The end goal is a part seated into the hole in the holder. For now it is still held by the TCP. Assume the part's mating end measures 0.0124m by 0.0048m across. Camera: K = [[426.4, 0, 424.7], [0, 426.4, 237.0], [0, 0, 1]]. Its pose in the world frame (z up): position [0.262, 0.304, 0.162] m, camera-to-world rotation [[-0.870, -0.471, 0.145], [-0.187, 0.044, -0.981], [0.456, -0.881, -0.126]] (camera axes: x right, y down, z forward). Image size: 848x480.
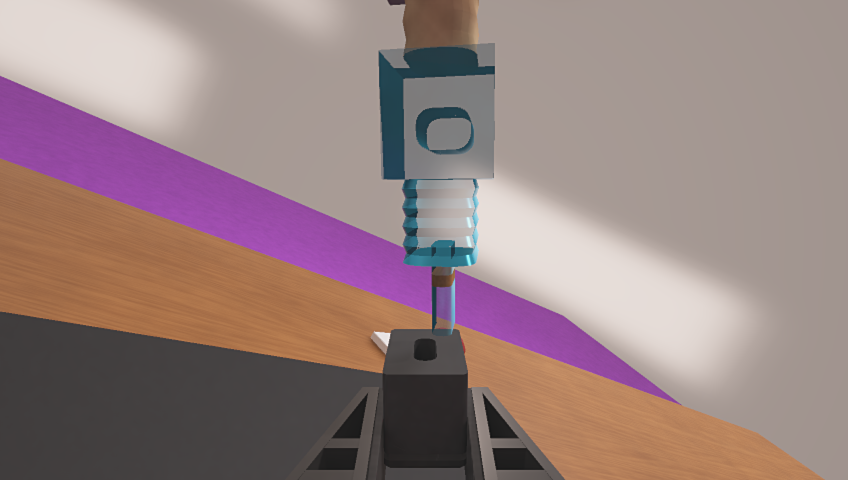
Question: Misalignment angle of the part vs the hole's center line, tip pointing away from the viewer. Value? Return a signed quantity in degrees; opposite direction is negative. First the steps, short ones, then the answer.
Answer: Tip at [443, 327]
50 mm back along its center line: [442, 121]
If it were straight, that would be at [445, 120]
The difference has a component of 0.9 px away from the viewer
At about 0.47 px/mm, that's 0.9 / 0.47 = 1.9 mm
Its rear end leans asin(1.9 / 50) = 2° that way, so its tip points toward the viewer
Answer: -2
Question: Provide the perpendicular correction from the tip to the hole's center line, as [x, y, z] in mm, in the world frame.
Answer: [3.9, 1.4, -2.1]
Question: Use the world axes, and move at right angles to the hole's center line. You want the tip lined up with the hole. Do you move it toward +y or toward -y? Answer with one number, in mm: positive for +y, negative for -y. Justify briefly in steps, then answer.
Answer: Move to the right ≈ -4.7 mm, along [-0.87, -0.16, 0.46]
Move away from the viewer ≈ -0.7 mm, along [0.20, -0.98, 0.03]
y: -4.7 × -0.16 + -0.7 × -0.98 = 1.4 mm
Answer: 1.4
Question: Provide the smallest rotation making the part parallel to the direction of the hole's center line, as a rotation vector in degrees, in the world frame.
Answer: [-2, -1, 1]
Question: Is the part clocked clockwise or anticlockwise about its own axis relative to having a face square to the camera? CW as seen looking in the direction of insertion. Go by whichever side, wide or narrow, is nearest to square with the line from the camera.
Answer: clockwise
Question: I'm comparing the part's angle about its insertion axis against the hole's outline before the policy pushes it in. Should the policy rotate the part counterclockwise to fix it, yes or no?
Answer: Yes.
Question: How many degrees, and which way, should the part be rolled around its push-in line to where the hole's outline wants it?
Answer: 9° counterclockwise.
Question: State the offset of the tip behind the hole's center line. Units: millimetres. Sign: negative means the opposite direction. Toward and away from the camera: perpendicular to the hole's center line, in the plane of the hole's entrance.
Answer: 0.7
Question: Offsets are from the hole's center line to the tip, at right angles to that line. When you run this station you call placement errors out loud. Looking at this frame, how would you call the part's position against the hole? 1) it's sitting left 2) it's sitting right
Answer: 2
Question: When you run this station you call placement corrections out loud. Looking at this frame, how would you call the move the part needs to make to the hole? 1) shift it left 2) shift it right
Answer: 1
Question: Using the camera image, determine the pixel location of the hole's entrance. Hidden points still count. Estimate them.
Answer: [425, 348]
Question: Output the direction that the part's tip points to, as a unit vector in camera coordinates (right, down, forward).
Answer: [0.01, 0.99, 0.13]
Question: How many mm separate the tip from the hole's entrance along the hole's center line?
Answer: 5.3 mm
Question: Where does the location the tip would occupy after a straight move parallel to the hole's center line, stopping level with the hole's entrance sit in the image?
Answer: [443, 347]
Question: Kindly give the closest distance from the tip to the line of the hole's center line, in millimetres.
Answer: 4.7 mm
